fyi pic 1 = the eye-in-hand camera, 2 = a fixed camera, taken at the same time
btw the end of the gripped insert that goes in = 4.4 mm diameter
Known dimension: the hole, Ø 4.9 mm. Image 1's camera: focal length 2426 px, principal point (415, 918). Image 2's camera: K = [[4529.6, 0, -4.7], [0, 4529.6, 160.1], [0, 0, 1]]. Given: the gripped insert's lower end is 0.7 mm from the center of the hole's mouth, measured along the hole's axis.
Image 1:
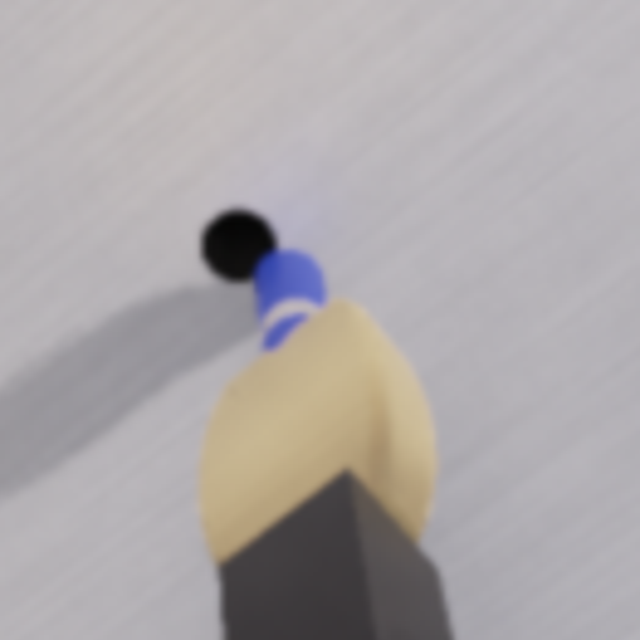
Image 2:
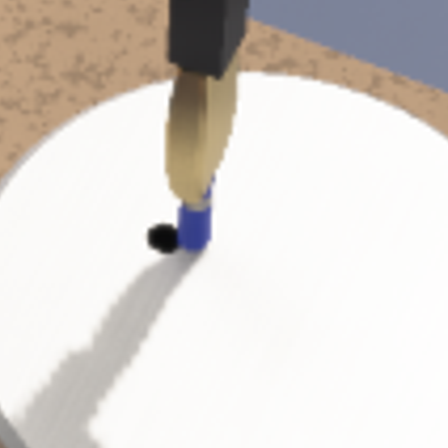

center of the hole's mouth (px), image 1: (238, 246)
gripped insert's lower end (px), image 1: (289, 282)
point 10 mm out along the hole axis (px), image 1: (245, 313)
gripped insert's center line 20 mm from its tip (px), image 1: (307, 411)
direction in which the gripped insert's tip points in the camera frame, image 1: [-0.09, -0.57, 0.81]
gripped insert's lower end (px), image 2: (193, 239)
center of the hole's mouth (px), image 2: (164, 238)
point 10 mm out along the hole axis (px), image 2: (169, 193)
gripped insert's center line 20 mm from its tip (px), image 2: (199, 143)
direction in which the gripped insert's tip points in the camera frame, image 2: [-0.01, 0.62, 0.78]
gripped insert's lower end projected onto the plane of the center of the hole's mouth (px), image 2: (193, 241)
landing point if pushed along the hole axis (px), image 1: (288, 277)
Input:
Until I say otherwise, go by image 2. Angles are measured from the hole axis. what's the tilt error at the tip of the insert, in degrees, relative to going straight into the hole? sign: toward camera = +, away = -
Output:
+2°
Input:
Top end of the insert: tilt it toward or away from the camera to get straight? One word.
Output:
toward
